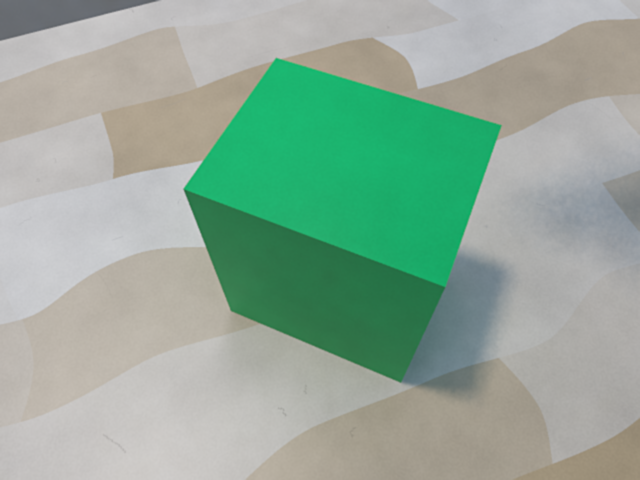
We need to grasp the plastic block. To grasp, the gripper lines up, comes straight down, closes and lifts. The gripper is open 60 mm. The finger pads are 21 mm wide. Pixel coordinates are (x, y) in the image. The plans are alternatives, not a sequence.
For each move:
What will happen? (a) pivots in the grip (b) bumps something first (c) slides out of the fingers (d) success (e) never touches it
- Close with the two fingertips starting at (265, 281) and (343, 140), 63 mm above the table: b
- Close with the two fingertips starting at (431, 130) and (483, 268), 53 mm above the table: c
